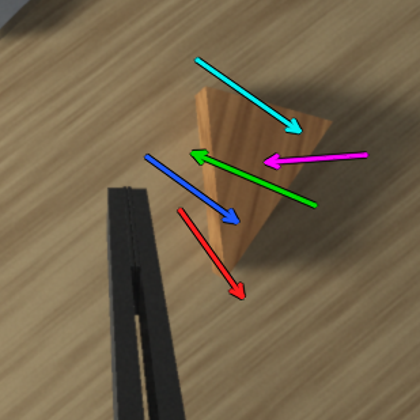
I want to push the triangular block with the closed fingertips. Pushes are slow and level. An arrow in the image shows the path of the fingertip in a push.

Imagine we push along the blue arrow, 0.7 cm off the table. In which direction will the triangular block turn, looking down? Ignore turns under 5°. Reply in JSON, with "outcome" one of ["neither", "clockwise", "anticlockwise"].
{"outcome": "anticlockwise"}
